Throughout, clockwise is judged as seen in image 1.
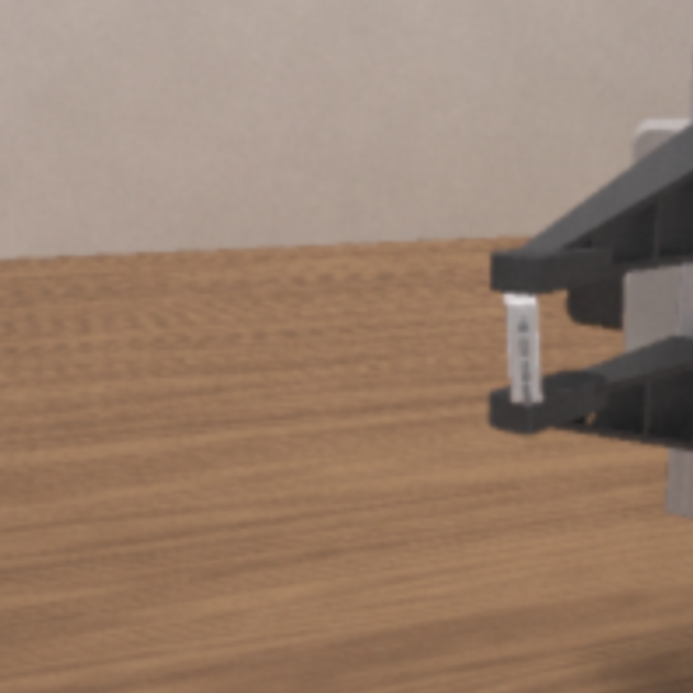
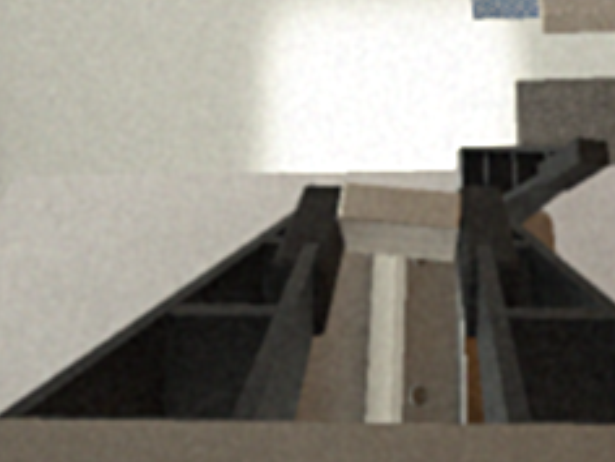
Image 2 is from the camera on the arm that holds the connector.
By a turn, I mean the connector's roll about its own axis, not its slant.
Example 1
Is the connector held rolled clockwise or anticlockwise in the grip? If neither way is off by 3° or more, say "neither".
anticlockwise

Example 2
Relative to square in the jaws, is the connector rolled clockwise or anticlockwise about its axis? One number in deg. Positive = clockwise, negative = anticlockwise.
-5
